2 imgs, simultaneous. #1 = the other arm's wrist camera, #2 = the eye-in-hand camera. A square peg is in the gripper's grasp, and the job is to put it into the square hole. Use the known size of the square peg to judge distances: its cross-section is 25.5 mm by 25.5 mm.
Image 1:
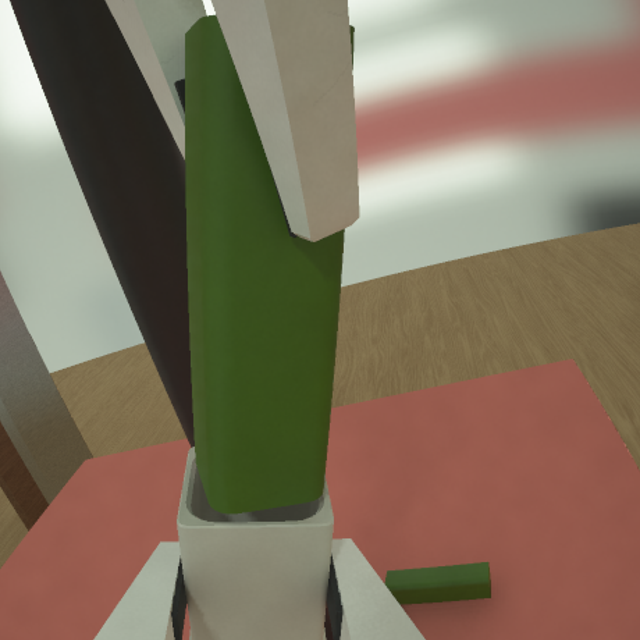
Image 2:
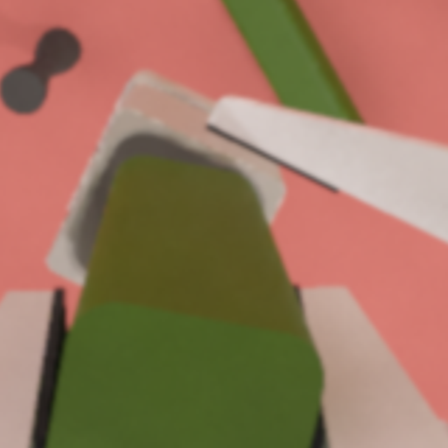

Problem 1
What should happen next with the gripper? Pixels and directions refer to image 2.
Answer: Tilt the square peg's tail end 2° left, pivoting on its leading end. Twist it 14° clockwise, as seen from its tail end. Move the square peg 2.3 mm left. Then slide it straight in.
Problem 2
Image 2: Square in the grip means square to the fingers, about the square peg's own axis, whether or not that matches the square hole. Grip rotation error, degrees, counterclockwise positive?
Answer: -12°
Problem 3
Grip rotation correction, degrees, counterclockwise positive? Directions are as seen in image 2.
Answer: +12°
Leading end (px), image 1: [257, 473]
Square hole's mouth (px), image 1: [254, 480]
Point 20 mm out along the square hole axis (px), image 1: [253, 403]
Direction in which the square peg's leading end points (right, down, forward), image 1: [-0.02, 0.86, 0.51]
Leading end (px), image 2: [177, 233]
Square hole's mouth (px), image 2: [164, 226]
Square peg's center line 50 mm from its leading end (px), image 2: [178, 316]
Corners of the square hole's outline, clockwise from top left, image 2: [126, 120], [271, 190], [201, 328], [59, 261]
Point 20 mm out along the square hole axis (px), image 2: [159, 254]
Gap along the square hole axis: 3.5 mm
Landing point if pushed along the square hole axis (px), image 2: [177, 229]
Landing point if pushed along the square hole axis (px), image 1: [257, 486]
